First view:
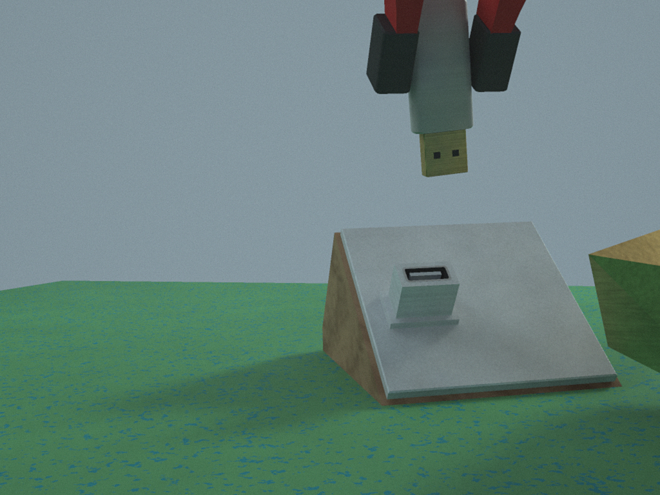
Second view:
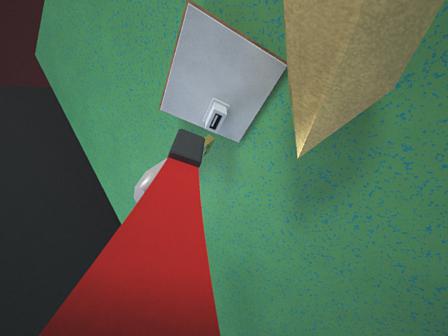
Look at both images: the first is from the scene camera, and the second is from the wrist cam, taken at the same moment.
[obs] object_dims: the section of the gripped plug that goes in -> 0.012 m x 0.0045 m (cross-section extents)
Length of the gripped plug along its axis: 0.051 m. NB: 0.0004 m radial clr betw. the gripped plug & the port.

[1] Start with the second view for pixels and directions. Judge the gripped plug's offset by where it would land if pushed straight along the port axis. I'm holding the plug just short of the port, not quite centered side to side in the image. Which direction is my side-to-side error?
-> Leftward.

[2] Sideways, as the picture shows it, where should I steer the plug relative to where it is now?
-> Further right

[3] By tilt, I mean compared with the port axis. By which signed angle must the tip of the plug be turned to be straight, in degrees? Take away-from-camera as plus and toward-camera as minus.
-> -6°

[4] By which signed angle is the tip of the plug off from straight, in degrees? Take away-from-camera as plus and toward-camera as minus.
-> +6°

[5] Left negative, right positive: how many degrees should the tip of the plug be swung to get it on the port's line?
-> -28°

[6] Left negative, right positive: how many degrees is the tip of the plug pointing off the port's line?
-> 28°

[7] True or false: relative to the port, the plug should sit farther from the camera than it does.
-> True
